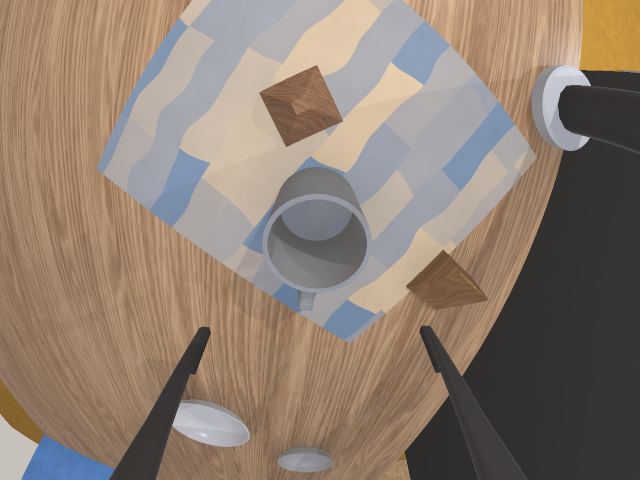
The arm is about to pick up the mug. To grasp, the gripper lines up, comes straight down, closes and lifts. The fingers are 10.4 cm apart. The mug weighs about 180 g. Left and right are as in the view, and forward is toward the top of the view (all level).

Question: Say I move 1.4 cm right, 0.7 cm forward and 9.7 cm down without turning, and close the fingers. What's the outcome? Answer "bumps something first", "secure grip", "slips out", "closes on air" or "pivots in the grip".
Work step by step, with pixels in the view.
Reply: Open fingertips: [263, 235] and [400, 235]
Their height above the table: 5.3 cm
Way in: clear.
The fingers overlap it by 2.9 cm from their tips.
Width at the pads: 7.0 cm
Once gripped, the pads press on it about 10° from head-on.
Weight: about 180 g
Center of mass: [315, 227], 0.1 cm horizontally from the middle of where it's gripped
The pads can hold that.
Answer: secure grip

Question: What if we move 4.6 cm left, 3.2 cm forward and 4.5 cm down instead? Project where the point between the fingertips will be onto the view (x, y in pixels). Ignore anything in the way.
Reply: [233, 234]

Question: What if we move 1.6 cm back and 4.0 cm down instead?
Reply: [315, 308]
